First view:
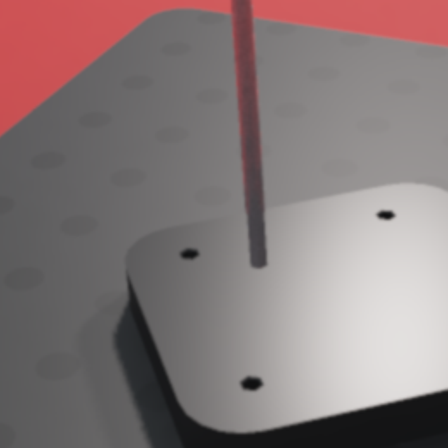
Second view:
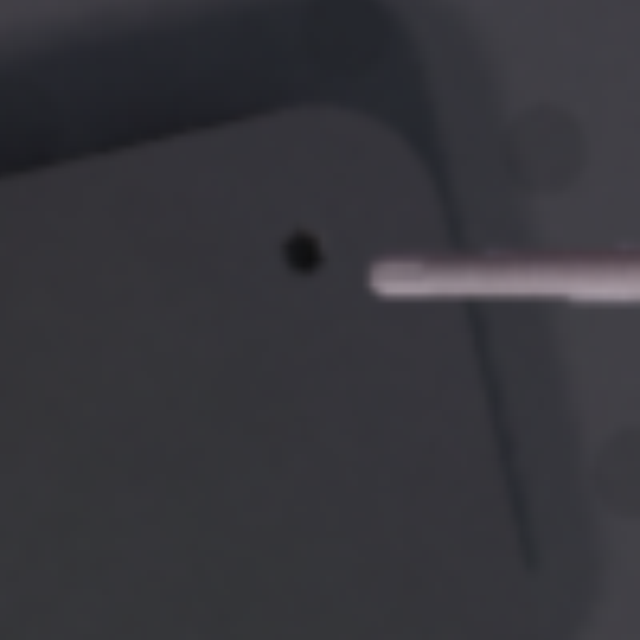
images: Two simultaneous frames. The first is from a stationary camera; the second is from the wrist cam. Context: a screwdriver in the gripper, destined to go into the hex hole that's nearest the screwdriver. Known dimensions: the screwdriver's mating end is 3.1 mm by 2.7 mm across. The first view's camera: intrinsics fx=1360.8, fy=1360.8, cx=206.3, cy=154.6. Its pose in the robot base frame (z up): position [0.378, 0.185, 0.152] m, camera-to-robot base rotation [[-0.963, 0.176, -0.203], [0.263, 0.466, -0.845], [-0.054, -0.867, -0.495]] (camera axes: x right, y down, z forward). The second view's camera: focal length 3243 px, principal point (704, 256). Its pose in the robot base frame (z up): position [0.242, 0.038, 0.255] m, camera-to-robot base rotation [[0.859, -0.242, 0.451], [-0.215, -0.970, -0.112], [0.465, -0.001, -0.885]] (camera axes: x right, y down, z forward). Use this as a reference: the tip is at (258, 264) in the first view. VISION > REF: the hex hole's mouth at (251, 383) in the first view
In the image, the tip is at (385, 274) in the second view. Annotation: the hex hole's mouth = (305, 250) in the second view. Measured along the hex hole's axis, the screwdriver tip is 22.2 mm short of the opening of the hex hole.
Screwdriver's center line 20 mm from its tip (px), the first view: (251, 154)
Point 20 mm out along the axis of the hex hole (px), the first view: (246, 283)
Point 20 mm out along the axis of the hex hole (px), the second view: (400, 250)
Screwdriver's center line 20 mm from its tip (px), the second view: (501, 273)
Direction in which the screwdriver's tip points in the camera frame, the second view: [-0.48, 0.01, 0.88]
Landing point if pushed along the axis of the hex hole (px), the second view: (281, 273)
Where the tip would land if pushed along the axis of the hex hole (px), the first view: (263, 375)

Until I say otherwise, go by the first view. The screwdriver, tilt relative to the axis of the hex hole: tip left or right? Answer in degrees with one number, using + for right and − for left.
1.1

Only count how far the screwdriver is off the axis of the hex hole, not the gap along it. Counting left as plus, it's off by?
-2.0 mm

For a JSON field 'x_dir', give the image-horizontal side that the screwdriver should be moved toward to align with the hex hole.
left

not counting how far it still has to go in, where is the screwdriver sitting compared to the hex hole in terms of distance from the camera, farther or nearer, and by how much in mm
farther, 1.9 mm

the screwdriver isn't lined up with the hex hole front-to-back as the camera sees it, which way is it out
back, away from the camera

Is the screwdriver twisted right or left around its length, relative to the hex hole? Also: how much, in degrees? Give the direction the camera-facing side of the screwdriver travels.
Unclear from this view: somewhere between 38.0 deg left and 4.0 deg left. A closer look or another angle would help.

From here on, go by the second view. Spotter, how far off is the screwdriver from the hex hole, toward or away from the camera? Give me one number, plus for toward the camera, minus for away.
+2.1 mm
